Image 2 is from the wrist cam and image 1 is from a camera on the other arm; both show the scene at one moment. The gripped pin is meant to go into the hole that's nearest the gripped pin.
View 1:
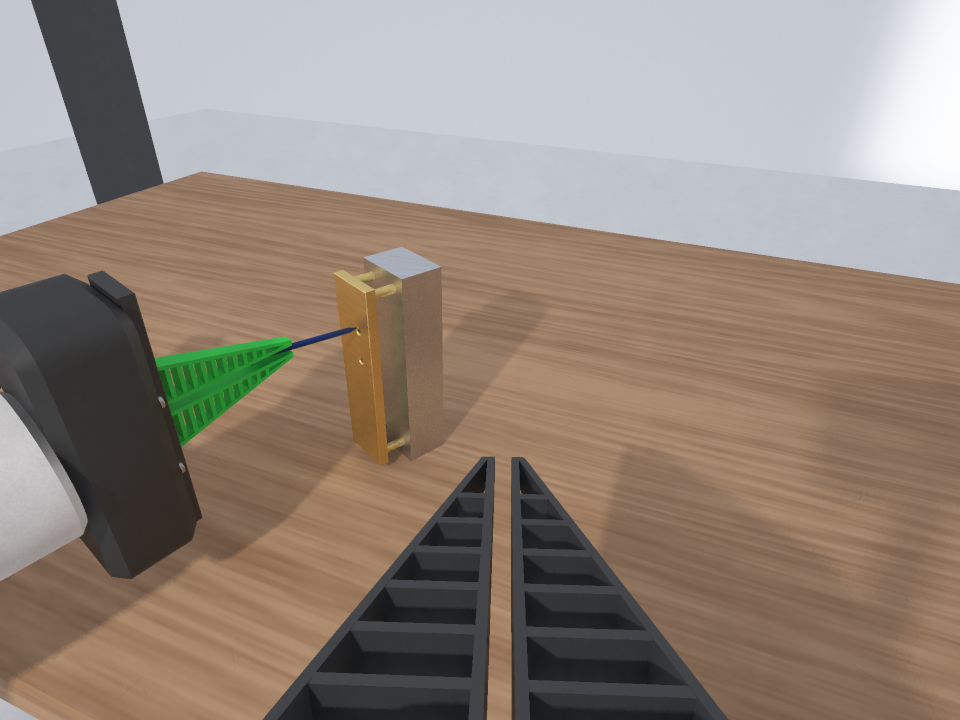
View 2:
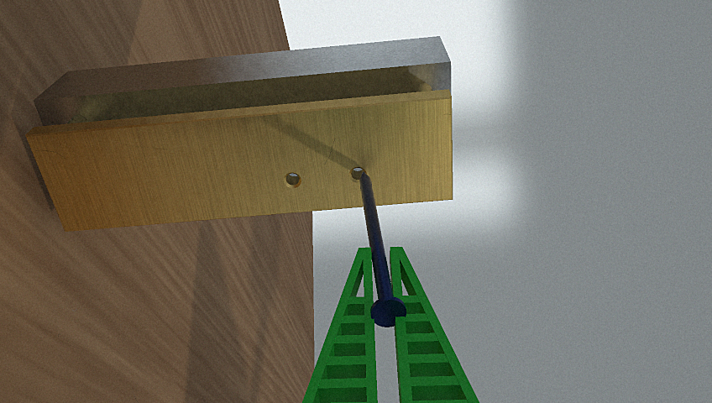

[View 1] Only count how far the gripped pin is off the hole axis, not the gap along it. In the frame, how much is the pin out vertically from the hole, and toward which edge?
1.8 mm, toward the top edge
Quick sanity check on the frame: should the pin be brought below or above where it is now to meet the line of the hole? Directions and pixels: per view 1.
Below
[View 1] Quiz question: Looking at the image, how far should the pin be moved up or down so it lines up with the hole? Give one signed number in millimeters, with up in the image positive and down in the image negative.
-1.8 mm
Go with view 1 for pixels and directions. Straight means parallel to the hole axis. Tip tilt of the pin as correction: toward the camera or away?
As correction, the tip should be tilted 2° toward the camera.
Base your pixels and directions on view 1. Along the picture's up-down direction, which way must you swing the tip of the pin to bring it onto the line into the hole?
Upward
